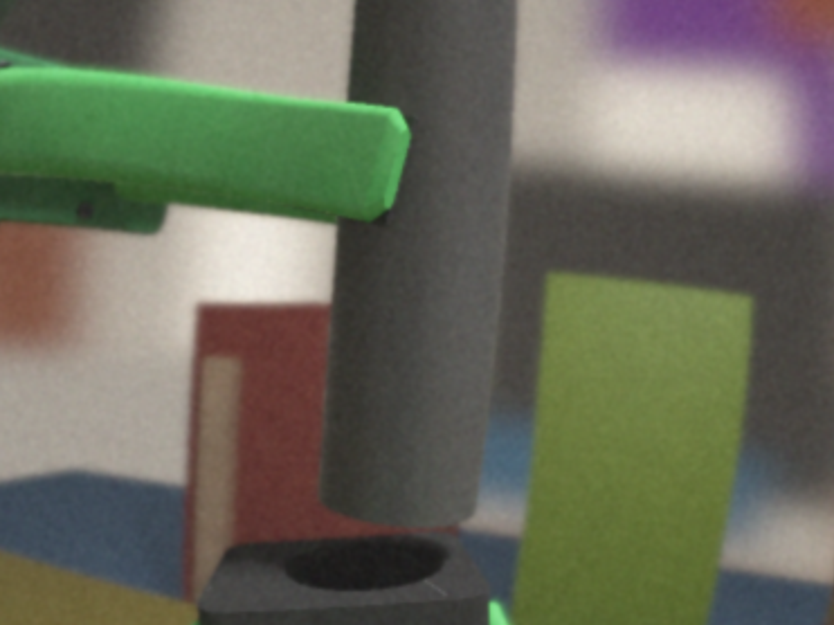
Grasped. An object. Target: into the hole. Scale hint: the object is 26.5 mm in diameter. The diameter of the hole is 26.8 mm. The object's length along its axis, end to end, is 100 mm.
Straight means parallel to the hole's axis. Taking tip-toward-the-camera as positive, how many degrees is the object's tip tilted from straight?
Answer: -5 degrees

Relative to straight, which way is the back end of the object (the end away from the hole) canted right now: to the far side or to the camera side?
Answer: Camera side

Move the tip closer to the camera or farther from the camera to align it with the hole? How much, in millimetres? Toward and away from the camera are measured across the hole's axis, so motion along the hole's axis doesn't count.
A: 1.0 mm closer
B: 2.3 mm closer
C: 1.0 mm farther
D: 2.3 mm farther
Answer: B

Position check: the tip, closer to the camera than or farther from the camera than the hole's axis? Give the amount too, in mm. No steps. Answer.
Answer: 2.3 mm farther

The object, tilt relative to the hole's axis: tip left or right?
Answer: Left

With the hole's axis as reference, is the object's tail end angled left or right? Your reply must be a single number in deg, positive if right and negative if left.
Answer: 8

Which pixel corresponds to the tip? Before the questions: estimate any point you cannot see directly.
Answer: (397, 501)

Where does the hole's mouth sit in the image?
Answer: (364, 563)

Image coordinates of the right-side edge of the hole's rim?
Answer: (443, 559)

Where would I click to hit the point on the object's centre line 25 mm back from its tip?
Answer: (411, 350)

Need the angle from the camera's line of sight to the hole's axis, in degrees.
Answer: 72

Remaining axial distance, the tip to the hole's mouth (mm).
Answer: 9.9 mm

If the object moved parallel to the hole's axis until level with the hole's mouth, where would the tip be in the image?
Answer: (399, 557)

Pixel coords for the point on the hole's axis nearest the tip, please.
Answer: (361, 505)
